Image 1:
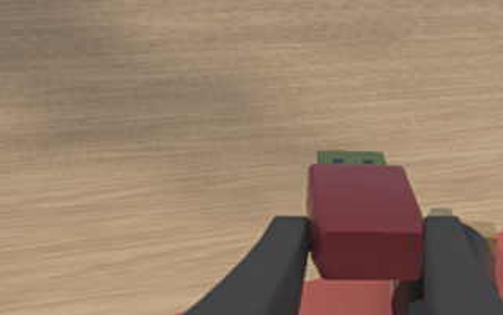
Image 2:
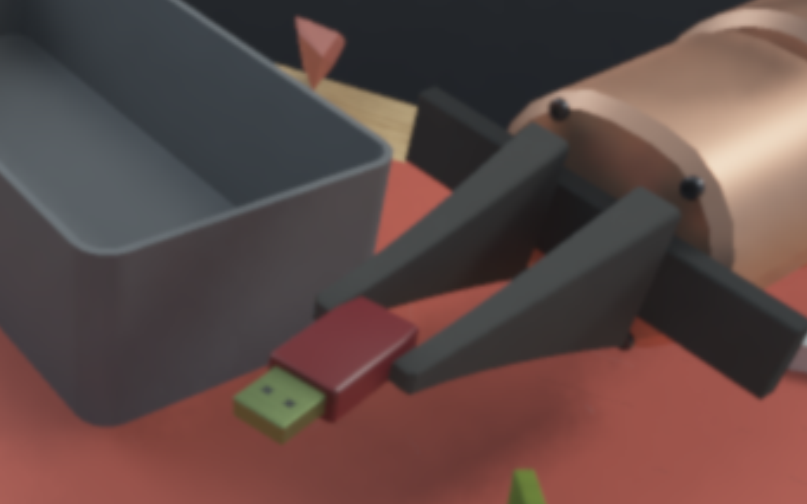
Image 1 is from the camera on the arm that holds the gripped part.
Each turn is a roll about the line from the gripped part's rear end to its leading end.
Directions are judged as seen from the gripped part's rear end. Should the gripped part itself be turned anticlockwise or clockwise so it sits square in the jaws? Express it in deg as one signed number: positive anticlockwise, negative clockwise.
5

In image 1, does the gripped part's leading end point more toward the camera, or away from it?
away

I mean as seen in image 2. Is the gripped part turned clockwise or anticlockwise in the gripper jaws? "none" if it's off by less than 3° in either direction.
anticlockwise

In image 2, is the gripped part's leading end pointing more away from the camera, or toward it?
toward

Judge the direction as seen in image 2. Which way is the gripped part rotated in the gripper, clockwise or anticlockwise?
anticlockwise
